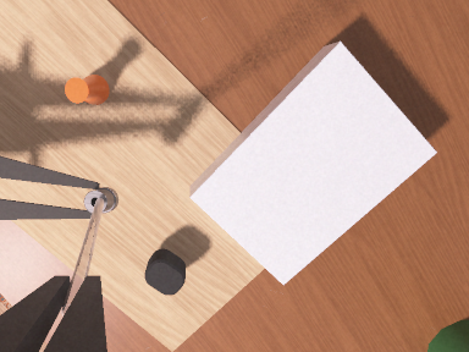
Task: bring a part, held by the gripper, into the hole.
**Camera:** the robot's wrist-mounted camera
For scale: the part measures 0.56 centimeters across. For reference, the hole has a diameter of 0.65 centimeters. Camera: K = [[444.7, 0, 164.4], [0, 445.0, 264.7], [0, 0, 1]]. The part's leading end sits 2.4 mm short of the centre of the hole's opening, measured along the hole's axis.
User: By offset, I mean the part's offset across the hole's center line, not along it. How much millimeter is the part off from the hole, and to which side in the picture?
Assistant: 3.5 mm to the right

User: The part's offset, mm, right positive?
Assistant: 3.5 mm

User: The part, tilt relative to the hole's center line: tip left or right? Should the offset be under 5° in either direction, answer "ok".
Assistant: left

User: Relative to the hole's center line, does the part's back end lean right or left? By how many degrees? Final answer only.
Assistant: right, 7°

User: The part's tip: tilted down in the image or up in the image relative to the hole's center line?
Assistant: up

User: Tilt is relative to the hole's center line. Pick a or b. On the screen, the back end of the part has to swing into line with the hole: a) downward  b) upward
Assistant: b

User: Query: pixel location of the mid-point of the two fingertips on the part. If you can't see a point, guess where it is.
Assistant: [78, 282]

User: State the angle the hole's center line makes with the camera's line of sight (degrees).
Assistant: 11°

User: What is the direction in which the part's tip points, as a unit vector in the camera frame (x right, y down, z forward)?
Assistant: [-0.08, -0.34, 0.94]

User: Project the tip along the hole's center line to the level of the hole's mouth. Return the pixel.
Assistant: [100, 201]
